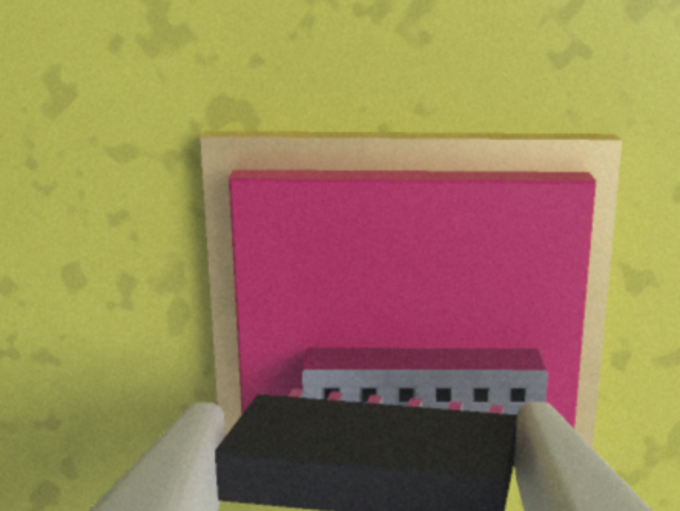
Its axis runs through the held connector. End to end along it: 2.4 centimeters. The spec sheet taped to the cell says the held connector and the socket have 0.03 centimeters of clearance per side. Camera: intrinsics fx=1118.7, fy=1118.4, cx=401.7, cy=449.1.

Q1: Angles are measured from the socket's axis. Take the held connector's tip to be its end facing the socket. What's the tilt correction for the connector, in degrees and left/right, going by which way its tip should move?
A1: 11° left
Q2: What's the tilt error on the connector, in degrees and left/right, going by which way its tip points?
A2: 11° right
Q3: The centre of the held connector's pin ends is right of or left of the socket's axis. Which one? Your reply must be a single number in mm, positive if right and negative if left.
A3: -3.8
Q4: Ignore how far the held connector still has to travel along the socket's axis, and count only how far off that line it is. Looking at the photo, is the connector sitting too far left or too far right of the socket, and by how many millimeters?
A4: Too far left, 3.8 mm
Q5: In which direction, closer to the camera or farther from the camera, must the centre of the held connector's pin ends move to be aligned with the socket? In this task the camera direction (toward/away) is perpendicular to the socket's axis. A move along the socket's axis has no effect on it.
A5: Farther
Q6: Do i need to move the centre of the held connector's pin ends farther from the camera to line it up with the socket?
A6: Yes
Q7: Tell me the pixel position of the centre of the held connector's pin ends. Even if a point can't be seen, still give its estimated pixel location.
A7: (396, 402)
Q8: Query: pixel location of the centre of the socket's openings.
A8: (425, 396)
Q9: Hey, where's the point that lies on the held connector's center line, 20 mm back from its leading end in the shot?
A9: (364, 472)
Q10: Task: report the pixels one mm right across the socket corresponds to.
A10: 7.4
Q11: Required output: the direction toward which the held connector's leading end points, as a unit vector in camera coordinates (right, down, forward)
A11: [0.17, -0.43, 0.89]
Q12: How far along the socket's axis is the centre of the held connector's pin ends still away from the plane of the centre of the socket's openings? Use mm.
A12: 10.1 mm
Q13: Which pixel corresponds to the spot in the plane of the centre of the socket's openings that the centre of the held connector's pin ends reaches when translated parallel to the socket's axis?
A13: (394, 372)
